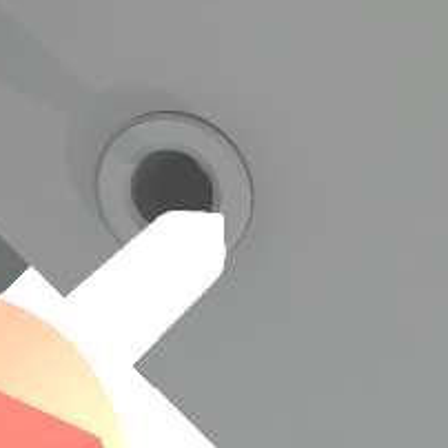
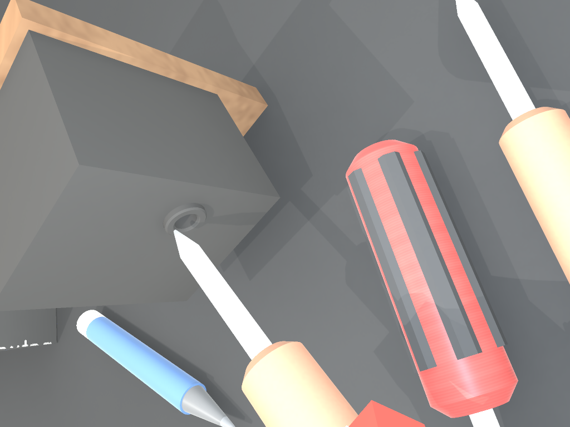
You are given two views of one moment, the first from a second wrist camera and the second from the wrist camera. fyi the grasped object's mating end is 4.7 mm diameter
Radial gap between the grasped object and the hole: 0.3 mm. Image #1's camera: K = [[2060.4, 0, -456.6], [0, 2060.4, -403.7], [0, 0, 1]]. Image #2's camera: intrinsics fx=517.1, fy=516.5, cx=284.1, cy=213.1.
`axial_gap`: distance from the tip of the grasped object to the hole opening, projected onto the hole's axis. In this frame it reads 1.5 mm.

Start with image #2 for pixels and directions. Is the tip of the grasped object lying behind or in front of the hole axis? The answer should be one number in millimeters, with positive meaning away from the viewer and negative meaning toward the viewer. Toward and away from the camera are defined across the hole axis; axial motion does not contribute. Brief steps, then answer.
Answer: Image #2: leading end at (174, 230), hole at (186, 223)
Image #1: leading end at (218, 218), hole at (169, 192)
Let g be the gap along the axis, d the offset away from image #2's camera, and s the offset to the right in image #2
s ≈ -3.1 mm
In image #2 it looks 0.4 mm out along the axis: 0.84 g + 0.54 d + 0.01 s = 0.4
In image #1 it looks 3.0 mm across the axis (down is positive): -0.82 d - 0.57 s = 3.0
Solving: g = 1.5 mm, d = -1.5 mm
So: -1.5
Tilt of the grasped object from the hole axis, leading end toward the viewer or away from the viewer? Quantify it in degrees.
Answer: Away, 7 degrees
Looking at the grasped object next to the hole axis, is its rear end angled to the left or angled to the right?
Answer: Right
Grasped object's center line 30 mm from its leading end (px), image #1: (51, 374)
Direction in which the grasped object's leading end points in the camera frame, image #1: [0.56, -0.02, 0.83]
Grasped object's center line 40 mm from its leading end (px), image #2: (277, 374)
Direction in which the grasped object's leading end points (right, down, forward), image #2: [-0.57, -0.62, 0.54]
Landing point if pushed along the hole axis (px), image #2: (172, 225)
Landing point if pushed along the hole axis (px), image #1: (221, 215)
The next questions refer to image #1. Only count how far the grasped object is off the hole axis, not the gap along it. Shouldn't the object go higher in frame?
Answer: Yes
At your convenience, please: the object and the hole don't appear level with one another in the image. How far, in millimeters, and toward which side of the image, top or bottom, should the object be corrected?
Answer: Toward the top, 1.2 mm
